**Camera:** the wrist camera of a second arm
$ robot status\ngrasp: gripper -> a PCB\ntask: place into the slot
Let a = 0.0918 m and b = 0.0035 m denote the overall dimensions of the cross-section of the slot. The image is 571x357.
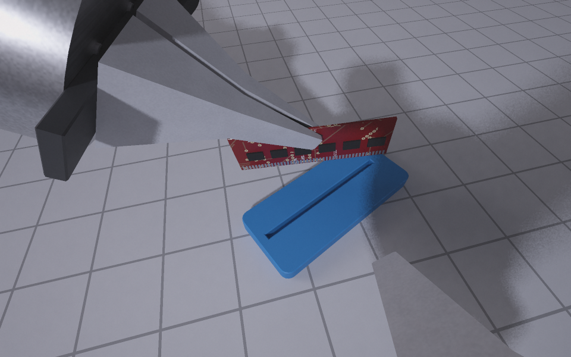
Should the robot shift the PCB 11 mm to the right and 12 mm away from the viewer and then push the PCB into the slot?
No. That move goes the wrong way. Swing the PCB's rear end 5° to the right and 7° away from the viewer, pivoting on its bottom. Turn it 36° anticlockwise, as seen from its rear end. Shift the PCB 11 mm to the right and 12 mm toward the viewer. Then slide it straight in.
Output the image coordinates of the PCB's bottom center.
(312, 161)
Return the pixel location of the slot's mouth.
(324, 194)
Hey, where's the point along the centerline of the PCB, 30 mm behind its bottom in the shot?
(309, 128)
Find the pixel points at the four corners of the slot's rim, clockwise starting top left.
(266, 233), (369, 159), (373, 162), (269, 237)
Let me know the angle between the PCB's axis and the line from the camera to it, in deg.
35°
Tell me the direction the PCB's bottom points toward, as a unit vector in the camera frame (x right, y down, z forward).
[0.13, 0.52, 0.84]
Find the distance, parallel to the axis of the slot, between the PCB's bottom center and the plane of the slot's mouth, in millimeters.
17 mm
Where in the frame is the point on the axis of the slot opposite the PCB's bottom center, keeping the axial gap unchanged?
(327, 178)
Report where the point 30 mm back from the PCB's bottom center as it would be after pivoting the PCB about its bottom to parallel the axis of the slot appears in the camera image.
(315, 124)
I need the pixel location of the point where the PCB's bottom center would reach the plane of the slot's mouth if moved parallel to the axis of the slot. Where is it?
(310, 178)
